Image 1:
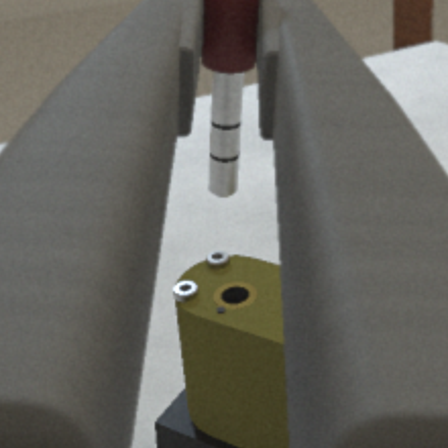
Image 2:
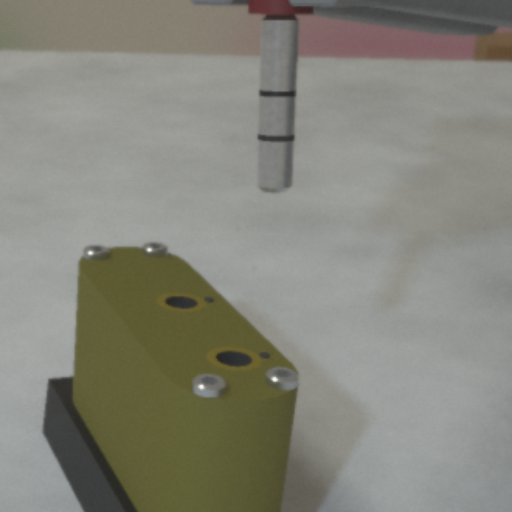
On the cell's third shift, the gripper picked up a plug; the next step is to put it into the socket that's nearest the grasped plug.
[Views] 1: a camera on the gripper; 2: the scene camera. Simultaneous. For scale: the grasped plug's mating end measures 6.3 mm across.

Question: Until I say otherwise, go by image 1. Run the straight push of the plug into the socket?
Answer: No. Swing the plug's rear end 7° to the left and 3° further from the camera, pivoting on its tip. Move the plug 0.5 mm to the right and 6.8 mm further from the camera. Then push it straight in.
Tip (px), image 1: [222, 192]
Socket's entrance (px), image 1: [235, 295]
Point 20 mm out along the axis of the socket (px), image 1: [227, 219]
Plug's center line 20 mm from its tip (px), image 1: [226, 107]
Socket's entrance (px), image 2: [234, 358]
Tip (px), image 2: [274, 190]
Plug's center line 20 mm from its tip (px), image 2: [278, 74]
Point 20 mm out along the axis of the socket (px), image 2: [245, 256]
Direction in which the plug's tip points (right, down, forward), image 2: [-0.01, 0.95, 0.30]
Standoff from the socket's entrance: 30.8 mm
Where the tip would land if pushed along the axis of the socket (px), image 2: [255, 348]
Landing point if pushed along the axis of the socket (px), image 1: [234, 313]

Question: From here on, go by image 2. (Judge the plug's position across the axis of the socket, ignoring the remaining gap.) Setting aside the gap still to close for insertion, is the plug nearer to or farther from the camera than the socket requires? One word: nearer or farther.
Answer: farther

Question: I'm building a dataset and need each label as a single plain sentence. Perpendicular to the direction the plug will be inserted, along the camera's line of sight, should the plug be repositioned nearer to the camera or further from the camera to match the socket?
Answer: It should be repositioned nearer to the camera.
